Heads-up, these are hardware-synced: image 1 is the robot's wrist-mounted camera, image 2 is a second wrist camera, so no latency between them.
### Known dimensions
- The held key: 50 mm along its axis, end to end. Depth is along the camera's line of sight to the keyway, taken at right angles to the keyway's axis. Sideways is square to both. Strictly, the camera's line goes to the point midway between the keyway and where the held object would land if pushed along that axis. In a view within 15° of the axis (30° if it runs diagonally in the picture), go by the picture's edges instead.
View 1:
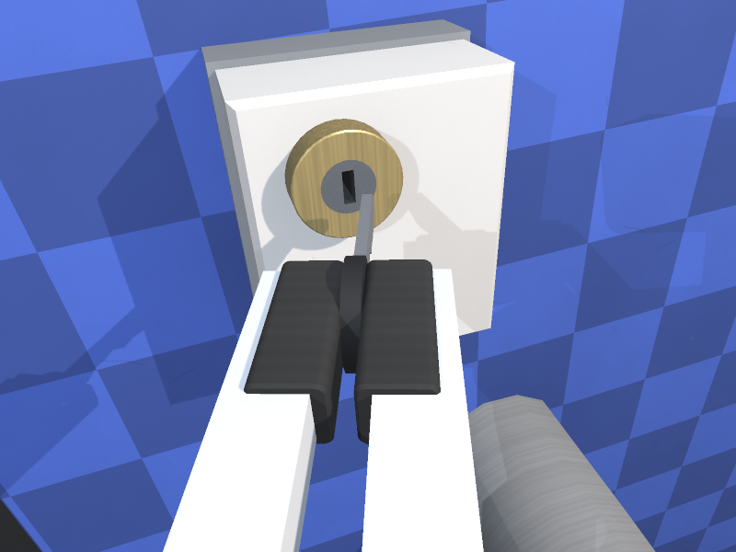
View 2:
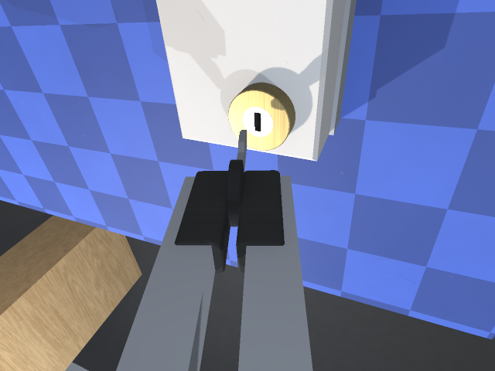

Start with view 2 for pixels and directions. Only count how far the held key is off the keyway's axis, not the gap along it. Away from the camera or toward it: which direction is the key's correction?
Toward the camera.
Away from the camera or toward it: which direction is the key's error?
Away from the camera.
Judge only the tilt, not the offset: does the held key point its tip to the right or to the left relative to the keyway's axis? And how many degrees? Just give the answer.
Left, 15 degrees
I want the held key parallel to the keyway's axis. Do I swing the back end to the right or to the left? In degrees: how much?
Left, 15 degrees
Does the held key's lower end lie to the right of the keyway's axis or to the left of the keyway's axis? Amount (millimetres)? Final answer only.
Left, 1.5 mm
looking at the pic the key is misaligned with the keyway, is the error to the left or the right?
to the left
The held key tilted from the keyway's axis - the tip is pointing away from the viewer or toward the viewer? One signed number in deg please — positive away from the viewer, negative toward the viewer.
13
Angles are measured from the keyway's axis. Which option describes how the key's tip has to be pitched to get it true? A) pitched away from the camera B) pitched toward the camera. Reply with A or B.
B
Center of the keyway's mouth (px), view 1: (348, 187)
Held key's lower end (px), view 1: (368, 203)
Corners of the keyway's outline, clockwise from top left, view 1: (341, 171), (353, 169), (355, 202), (344, 204)
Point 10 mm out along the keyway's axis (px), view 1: (360, 204)
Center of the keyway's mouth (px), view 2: (257, 122)
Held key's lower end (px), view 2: (244, 132)
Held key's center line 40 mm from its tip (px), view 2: (236, 193)
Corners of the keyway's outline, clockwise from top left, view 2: (254, 112), (260, 113), (261, 131), (254, 130)
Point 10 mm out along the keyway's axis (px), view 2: (248, 132)
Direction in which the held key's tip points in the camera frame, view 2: [0.05, -0.58, 0.81]
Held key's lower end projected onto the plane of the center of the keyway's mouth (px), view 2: (253, 121)
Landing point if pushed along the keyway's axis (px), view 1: (356, 185)
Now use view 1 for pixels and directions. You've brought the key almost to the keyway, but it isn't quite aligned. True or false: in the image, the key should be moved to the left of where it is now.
True
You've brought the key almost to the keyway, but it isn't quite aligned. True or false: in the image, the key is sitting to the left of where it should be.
False
